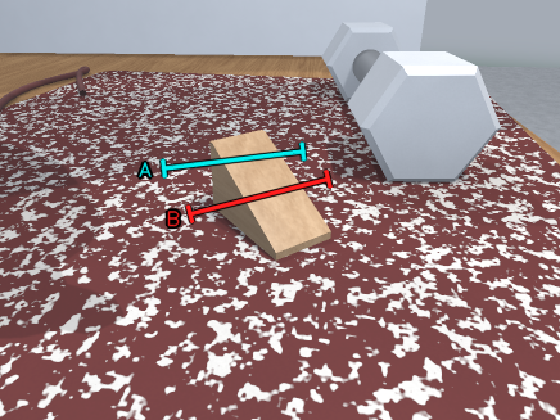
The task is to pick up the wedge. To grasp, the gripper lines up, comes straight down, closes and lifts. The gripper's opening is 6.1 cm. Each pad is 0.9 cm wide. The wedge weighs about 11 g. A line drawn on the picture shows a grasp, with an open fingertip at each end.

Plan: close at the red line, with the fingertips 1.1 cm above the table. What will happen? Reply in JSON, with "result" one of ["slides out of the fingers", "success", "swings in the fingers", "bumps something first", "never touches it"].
{"result": "success"}
